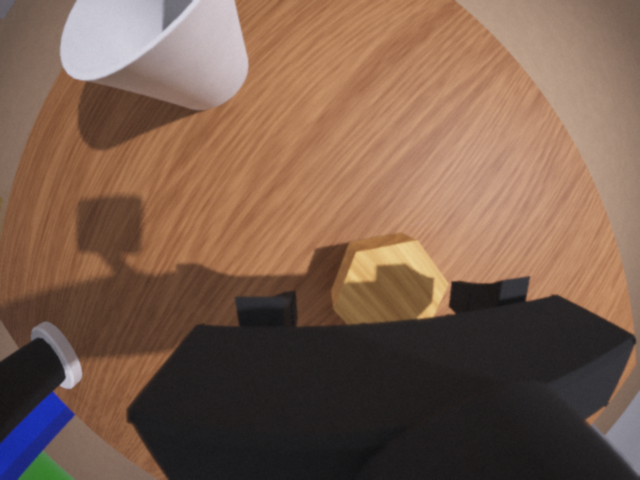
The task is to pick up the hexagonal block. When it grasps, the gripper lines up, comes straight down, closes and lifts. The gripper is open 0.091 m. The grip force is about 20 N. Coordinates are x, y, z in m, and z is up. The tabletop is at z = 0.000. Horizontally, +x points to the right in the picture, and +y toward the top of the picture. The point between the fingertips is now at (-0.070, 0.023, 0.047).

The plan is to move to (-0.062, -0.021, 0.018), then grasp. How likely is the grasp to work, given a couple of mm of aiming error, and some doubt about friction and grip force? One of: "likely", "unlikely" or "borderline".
borderline

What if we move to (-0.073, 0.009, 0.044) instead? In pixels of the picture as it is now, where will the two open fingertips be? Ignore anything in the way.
(292, 323) and (439, 313)

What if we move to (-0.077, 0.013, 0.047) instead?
(284, 320) and (436, 310)
